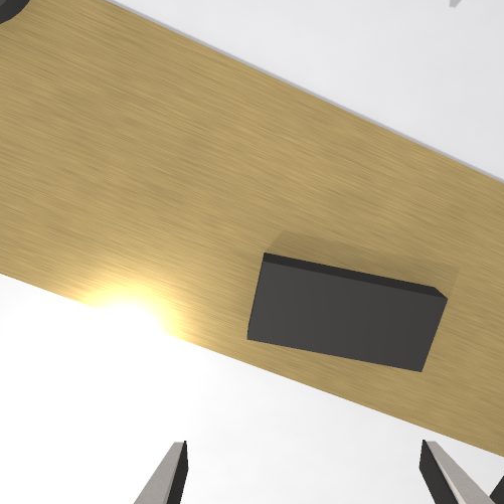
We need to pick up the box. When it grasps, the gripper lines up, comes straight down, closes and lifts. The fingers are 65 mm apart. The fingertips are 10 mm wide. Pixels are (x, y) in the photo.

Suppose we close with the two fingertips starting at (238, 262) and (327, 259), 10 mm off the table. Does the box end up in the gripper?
No
